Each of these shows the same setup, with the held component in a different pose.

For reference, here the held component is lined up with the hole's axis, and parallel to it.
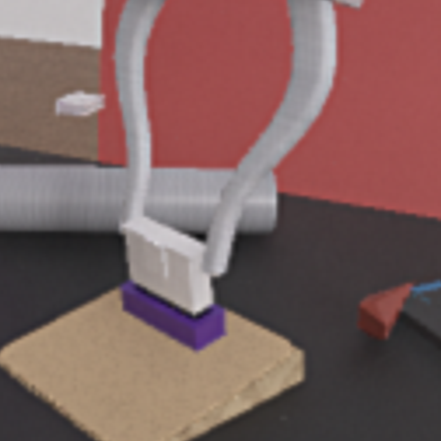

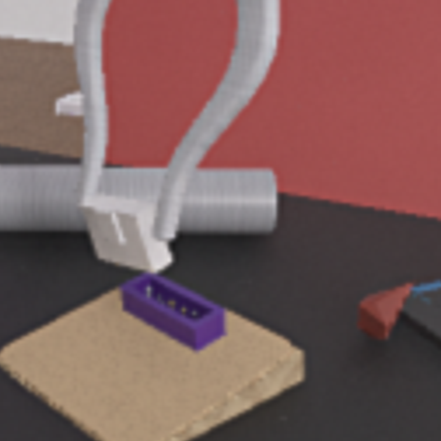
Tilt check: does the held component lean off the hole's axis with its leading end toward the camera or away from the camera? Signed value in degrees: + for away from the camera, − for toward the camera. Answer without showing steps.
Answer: -6

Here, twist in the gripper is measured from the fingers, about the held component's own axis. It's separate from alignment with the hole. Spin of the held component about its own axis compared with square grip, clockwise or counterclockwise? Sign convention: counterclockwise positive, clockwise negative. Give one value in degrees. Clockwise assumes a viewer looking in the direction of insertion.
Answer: 1

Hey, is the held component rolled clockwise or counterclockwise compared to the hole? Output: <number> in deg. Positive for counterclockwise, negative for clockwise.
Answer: 0

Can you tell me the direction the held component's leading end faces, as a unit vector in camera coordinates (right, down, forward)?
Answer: [0.24, 0.91, 0.33]

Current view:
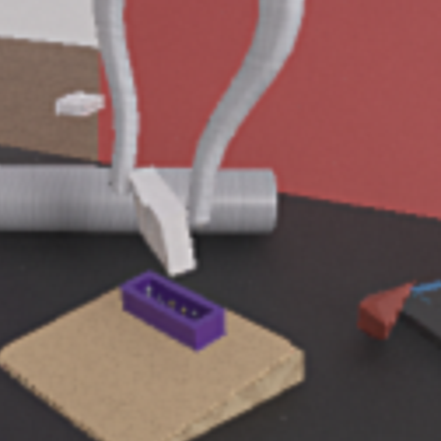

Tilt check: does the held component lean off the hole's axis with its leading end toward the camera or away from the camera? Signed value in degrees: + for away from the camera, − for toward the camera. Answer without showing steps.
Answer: 3

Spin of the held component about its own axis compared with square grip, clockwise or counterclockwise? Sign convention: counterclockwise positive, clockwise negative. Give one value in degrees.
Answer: -23

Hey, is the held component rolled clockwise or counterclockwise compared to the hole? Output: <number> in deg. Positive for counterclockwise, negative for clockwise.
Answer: -23

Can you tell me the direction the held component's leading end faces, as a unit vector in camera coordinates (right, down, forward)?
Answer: [0.11, 0.88, 0.47]

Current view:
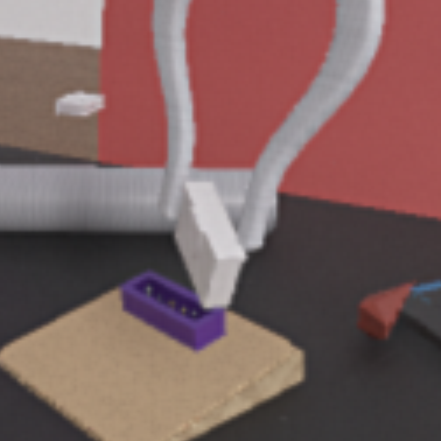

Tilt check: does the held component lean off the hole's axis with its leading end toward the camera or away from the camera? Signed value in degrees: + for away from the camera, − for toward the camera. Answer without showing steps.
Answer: 14

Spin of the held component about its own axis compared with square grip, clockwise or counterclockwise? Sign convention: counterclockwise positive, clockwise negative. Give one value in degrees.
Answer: -26

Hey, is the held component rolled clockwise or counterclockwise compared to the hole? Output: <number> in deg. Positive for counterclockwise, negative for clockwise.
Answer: -26

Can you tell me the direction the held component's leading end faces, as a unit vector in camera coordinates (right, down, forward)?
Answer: [-0.22, 0.79, 0.58]

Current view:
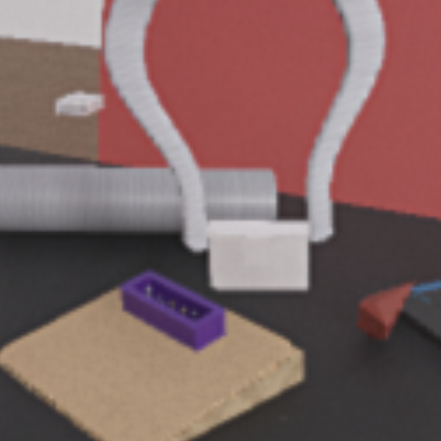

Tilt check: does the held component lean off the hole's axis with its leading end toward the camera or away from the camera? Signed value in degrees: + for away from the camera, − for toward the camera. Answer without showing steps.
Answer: 0

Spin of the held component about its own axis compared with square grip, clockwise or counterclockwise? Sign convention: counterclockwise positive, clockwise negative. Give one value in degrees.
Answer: -10

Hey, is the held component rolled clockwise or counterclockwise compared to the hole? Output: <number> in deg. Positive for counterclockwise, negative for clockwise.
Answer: 38

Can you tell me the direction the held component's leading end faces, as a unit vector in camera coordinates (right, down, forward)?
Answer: [0.03, 0.91, 0.41]

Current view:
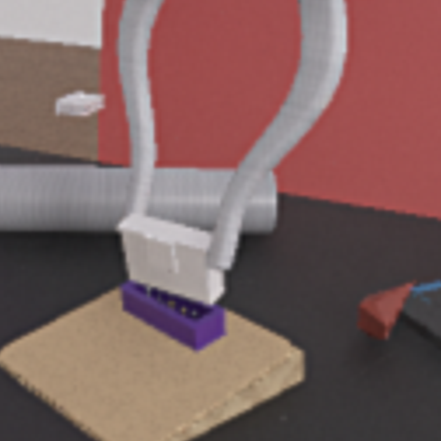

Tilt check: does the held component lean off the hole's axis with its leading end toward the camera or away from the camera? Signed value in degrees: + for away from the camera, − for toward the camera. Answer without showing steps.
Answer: 4

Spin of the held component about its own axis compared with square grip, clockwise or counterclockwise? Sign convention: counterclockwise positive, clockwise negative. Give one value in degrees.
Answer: 13

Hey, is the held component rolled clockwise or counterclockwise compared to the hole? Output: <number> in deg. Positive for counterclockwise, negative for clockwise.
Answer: 13

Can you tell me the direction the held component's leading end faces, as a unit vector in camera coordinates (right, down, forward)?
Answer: [0.08, 0.88, 0.48]

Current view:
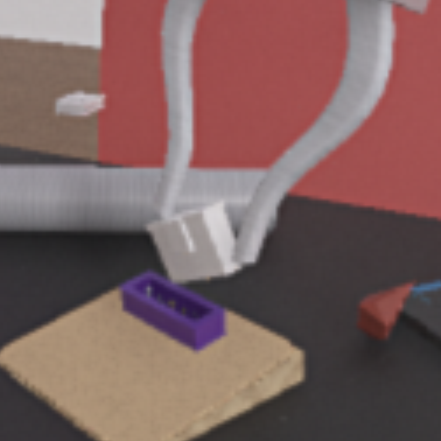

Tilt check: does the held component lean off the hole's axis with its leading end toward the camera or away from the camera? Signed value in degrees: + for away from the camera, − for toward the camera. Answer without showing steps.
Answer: -22

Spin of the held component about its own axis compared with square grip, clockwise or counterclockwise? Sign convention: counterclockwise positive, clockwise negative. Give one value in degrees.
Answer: 0

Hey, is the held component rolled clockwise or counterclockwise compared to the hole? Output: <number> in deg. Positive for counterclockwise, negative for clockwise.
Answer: -2

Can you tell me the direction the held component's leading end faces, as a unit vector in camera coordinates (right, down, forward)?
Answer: [0.37, 0.93, 0.06]

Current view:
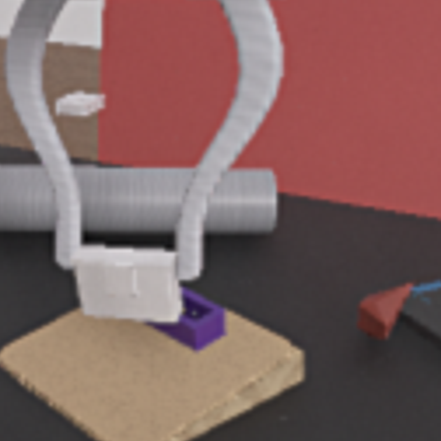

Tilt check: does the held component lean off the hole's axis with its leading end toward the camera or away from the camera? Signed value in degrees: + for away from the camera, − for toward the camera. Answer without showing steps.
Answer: -2

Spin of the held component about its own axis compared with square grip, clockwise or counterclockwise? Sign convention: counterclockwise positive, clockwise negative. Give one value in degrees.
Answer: 0

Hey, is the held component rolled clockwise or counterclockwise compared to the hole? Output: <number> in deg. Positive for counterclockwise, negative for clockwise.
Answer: 30

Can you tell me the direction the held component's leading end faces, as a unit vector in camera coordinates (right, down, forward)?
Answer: [0.07, 0.92, 0.38]
